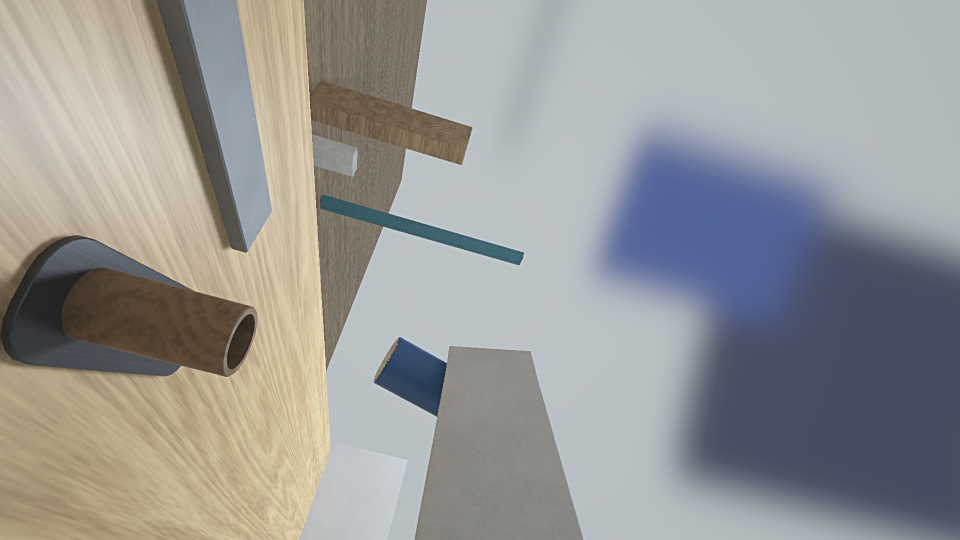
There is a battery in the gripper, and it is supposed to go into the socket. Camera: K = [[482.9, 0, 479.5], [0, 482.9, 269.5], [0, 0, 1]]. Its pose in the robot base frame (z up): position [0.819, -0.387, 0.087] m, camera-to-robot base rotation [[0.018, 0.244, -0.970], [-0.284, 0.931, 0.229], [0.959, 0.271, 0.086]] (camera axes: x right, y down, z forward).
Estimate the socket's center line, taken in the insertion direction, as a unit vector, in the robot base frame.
[0.00, 0.00, -1.00]

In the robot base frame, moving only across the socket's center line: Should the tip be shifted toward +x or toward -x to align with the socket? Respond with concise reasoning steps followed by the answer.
Move toward the bottom of the picture ≈ 5.2 mm, along [0.46, 0.89, 0.00]
Move further from the camera ≈ 1.3 mm, along [-0.89, 0.46, 0.00]
x: 5.2 × 0.46 + 1.3 × -0.89 = 1.2 mm
=> +x

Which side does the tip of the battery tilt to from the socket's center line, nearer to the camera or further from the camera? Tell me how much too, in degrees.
8° nearer

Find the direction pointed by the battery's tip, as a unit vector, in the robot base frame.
[0.02, -0.27, -0.96]

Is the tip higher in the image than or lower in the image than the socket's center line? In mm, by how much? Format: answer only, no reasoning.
5.2 mm higher

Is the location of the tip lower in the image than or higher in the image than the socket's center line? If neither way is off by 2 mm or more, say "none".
higher

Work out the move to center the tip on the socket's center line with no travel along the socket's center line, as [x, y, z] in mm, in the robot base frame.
[1.2, 5.2, 0.0]

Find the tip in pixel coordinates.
x=386, y=358

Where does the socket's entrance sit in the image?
x=241, y=341

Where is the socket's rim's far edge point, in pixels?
x=250, y=343

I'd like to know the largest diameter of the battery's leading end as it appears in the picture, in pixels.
53

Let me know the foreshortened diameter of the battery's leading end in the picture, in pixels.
5

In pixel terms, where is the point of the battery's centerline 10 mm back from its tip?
x=417, y=376

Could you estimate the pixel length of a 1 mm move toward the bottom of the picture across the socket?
3.9

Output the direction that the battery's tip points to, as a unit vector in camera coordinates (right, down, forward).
[-0.84, -0.51, -0.16]

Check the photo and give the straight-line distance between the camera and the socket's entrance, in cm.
14.7 cm

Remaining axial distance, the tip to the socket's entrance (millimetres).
38.5 mm

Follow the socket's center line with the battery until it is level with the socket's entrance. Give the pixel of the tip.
x=246, y=322
